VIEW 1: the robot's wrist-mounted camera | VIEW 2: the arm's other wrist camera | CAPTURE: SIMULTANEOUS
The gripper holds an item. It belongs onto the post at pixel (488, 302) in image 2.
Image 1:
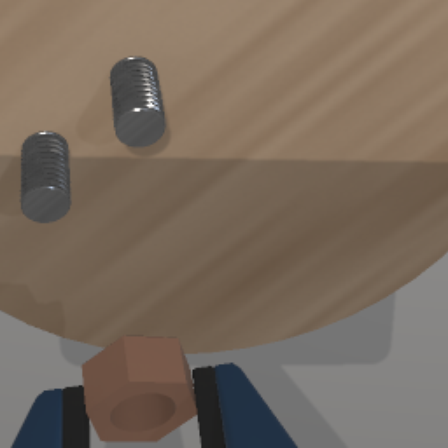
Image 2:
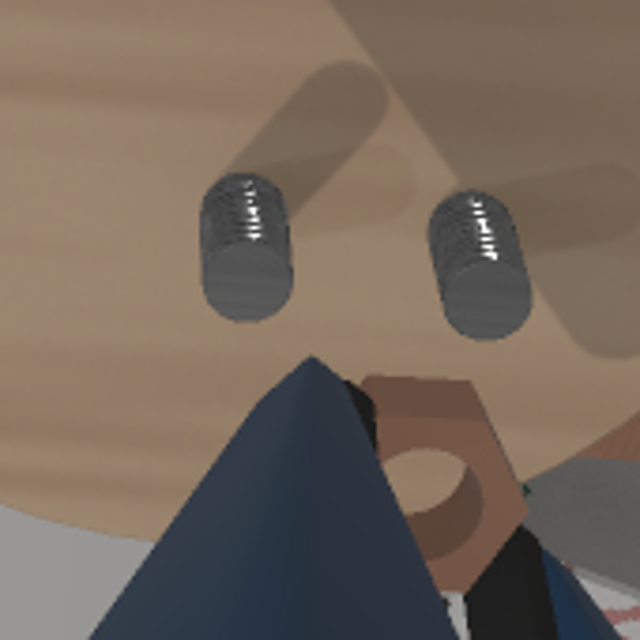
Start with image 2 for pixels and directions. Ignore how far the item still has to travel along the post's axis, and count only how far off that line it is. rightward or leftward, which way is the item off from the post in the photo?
leftward
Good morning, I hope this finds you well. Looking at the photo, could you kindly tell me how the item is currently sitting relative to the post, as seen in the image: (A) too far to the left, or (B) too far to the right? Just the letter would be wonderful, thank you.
A
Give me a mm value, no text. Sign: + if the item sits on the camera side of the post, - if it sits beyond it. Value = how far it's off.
6
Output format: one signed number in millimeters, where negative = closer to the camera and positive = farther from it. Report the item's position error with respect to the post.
-6
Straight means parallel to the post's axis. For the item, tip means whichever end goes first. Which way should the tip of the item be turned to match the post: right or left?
Right
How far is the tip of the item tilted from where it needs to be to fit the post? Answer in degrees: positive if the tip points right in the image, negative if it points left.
-4°
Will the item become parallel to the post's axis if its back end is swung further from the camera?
Yes
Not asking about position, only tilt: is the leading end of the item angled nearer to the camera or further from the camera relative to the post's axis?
Further
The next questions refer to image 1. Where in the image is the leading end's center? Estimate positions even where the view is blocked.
(136, 364)
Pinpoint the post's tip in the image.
(45, 205)
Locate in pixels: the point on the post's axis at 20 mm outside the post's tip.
(47, 344)
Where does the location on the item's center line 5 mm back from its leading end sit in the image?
(143, 411)
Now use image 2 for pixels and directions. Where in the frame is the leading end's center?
(408, 459)
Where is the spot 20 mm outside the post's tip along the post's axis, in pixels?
(532, 478)
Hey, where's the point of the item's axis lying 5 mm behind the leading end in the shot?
(422, 504)
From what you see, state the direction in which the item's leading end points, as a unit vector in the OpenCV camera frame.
[-0.07, -0.21, 0.98]
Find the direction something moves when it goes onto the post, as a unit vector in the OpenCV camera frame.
[-0.02, -0.31, 0.95]
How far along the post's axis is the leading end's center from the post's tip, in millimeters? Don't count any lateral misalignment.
26 mm
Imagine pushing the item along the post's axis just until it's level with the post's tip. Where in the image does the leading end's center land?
(370, 234)
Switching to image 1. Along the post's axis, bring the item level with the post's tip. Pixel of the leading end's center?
(119, 183)
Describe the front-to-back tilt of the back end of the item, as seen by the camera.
Leaning away from the camera
